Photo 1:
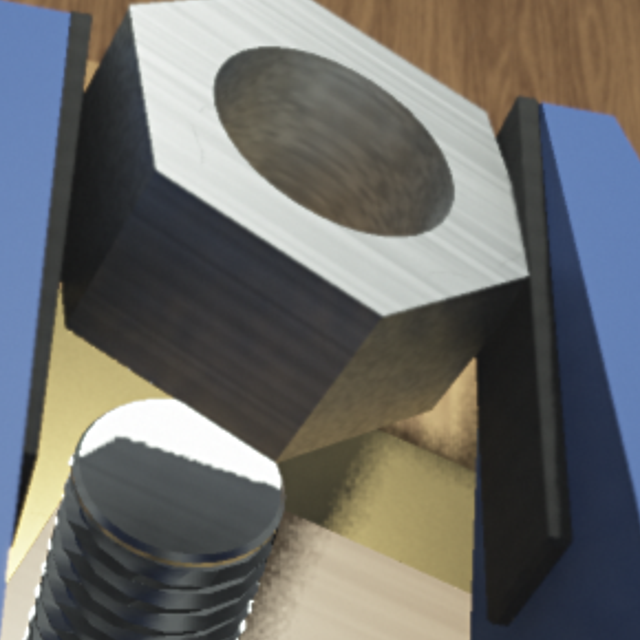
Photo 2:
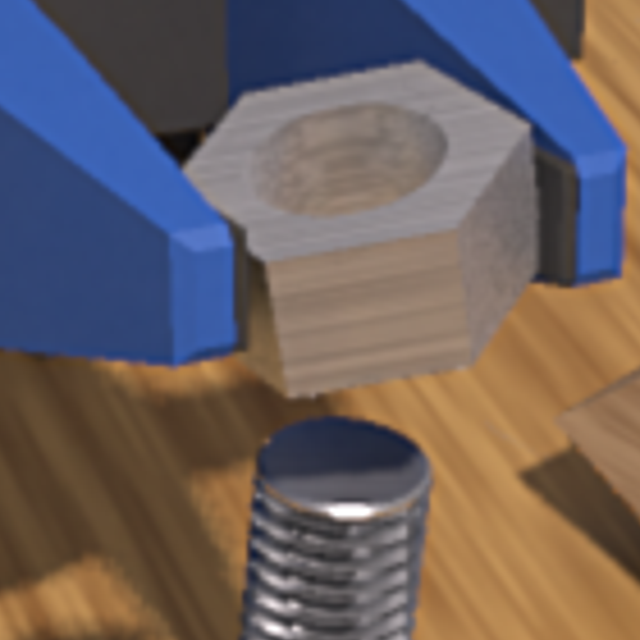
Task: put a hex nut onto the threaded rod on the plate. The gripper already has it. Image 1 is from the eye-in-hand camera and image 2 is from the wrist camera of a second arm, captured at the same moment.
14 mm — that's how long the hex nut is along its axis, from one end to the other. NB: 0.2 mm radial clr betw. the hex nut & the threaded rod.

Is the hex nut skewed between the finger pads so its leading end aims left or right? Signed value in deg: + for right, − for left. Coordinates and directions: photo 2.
13

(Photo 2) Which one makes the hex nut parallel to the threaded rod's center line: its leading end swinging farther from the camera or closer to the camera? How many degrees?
5 degrees closer

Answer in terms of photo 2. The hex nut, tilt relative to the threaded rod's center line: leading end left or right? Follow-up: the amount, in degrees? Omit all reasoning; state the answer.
12 degrees right

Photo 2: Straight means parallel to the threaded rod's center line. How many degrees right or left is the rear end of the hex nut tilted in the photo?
12° left.

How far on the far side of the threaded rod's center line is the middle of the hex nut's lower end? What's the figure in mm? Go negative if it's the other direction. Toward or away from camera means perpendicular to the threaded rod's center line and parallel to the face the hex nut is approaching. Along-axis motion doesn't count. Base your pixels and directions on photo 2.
-1

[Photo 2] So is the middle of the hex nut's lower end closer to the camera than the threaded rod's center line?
Yes

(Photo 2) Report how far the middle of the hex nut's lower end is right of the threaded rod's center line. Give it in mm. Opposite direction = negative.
0

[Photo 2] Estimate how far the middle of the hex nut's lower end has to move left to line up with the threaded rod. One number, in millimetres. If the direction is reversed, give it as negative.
0
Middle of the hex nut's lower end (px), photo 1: [237, 288]
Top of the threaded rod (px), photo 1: [181, 474]
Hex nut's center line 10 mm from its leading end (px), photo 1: [308, 180]
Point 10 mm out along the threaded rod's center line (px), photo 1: [212, 374]
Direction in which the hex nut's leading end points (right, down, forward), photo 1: [-0.42, 0.67, 0.62]
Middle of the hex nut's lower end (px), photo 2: [365, 296]
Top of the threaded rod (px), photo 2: [344, 461]
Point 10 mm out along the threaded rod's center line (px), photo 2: [354, 363]
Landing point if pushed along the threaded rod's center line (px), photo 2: [347, 465]
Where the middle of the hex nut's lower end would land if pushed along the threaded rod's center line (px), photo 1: [182, 466]
